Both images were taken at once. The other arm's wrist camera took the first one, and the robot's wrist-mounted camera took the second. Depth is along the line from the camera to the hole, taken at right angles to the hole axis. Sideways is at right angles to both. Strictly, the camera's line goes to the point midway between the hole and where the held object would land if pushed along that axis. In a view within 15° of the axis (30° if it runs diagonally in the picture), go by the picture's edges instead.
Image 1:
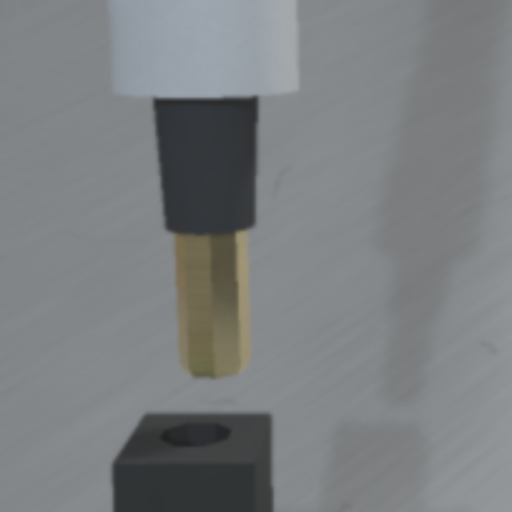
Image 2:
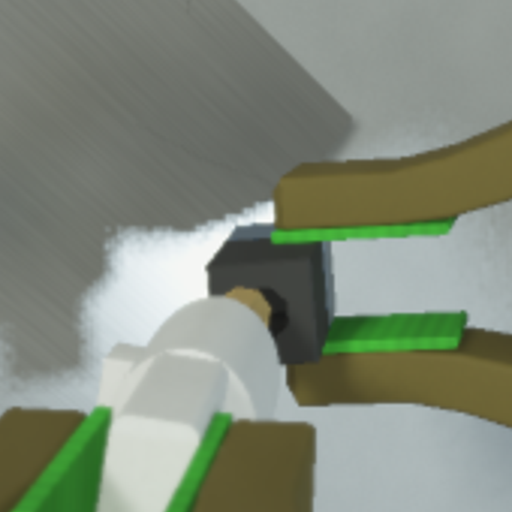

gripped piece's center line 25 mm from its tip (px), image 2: (216, 370)
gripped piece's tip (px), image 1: (215, 368)
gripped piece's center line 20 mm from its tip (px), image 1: (209, 185)
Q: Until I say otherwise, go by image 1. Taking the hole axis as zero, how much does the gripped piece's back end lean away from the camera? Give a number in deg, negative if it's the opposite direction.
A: -1
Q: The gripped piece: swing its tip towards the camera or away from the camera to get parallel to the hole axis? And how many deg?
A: 1° towards
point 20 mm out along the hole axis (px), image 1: (191, 250)
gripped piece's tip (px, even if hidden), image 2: (243, 313)
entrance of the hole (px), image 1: (196, 434)
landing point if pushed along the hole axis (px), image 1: (216, 430)
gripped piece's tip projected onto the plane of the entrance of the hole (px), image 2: (251, 300)
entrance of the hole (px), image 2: (261, 314)
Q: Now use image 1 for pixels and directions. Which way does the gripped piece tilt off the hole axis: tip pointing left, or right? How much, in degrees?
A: 1° right
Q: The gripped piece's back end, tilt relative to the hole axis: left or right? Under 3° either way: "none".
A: none
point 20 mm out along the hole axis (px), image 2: (239, 355)
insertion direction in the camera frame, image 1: [0.00, 0.99, 0.12]
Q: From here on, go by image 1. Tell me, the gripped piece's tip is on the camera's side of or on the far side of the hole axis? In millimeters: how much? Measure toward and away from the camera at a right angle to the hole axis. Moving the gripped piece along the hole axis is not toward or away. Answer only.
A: 1 mm to the far side
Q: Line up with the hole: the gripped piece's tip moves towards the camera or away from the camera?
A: towards
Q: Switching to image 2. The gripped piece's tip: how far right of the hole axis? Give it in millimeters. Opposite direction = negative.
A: -2
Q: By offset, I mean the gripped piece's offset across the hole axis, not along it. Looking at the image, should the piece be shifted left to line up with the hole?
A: No
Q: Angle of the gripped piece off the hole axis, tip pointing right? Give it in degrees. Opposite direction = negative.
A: -1
